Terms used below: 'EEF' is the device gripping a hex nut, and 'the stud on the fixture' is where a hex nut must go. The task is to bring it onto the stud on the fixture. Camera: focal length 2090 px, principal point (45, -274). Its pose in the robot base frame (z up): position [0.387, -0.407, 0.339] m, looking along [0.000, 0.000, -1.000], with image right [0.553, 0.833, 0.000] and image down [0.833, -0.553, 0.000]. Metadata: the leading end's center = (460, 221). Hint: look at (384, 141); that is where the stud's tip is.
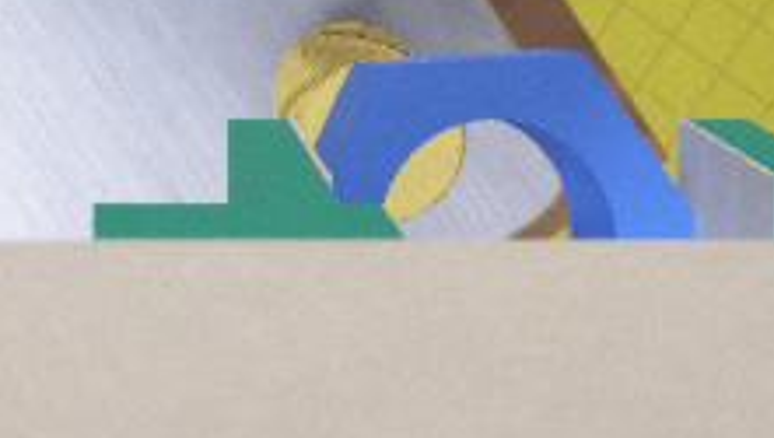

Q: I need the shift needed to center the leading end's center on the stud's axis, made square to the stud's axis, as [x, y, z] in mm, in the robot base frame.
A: [-0.2, -0.7, 0.0]

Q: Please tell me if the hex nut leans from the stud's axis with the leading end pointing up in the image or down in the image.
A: Down

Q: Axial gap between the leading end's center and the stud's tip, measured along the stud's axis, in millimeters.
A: Can't tell exactly from nearly end-on: about 21 to 42 mm. A look from the side would settle it.

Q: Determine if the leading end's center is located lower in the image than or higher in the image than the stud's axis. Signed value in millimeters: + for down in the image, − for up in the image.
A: 0

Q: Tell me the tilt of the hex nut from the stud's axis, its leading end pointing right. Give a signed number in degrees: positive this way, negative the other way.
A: 0

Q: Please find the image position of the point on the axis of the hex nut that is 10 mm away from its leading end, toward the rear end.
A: (487, 235)

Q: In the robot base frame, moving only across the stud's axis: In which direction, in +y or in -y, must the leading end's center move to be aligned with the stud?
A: -y

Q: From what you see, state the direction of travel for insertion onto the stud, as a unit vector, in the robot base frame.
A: [0.00, 0.00, -1.00]

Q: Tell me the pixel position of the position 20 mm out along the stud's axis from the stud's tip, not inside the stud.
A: (422, 189)

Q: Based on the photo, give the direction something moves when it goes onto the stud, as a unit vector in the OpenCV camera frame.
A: [0.00, 0.00, 1.00]

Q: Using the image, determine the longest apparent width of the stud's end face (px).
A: 155 px

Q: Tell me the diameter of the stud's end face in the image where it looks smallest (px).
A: 154 px

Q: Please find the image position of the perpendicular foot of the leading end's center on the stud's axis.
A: (451, 224)

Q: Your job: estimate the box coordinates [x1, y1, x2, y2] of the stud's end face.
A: [306, 64, 461, 219]

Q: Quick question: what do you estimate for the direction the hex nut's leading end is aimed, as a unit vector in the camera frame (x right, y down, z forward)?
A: [0.00, 0.14, 0.99]

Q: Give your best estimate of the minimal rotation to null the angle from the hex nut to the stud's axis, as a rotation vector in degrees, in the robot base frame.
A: [4, 7, 0]
